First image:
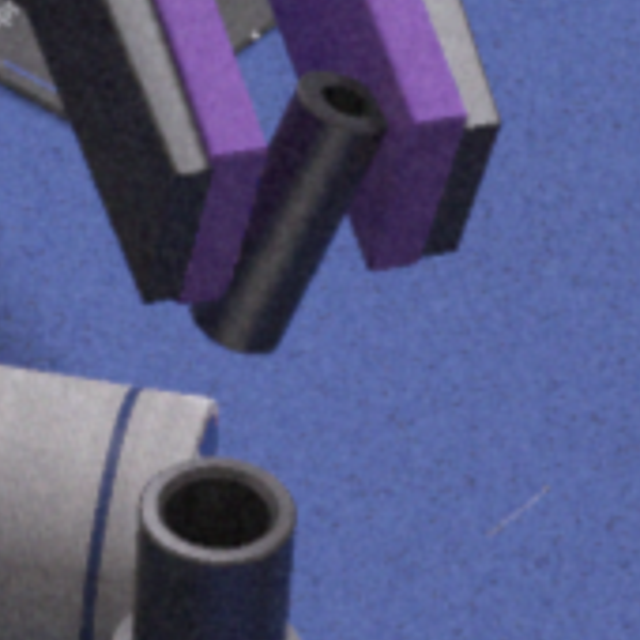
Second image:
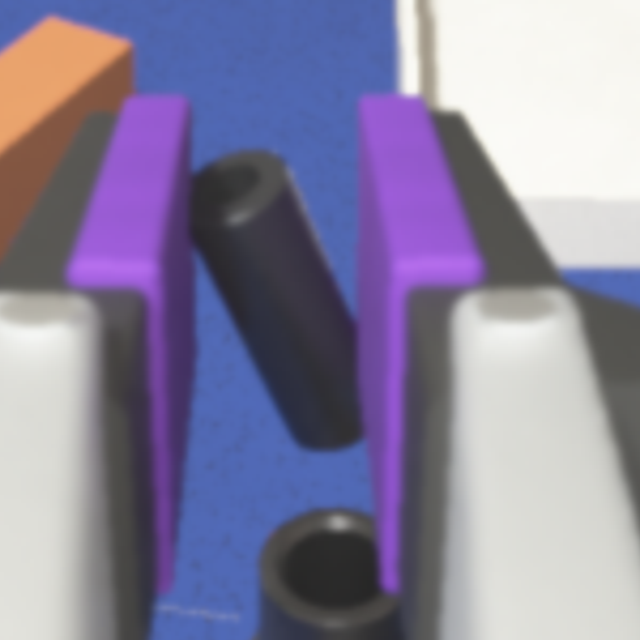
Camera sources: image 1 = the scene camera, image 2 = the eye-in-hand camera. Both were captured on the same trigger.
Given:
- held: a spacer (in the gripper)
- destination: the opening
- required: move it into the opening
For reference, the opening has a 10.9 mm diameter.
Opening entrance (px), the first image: (217, 507)
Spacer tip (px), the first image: (235, 323)
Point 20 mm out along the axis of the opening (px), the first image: (227, 360)
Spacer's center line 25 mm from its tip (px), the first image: (333, 125)
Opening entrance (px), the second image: (336, 562)
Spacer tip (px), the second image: (337, 412)
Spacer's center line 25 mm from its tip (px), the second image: (243, 212)
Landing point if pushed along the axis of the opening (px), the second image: (328, 568)
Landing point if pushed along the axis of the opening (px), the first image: (223, 501)
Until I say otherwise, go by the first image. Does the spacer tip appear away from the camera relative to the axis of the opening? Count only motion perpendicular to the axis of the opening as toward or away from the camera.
Yes
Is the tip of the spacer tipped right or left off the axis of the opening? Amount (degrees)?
Left, 18.9°
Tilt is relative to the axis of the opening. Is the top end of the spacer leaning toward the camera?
No
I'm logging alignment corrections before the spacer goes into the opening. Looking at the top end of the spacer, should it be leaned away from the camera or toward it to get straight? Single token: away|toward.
toward
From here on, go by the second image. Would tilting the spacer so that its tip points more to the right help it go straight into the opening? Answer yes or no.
no
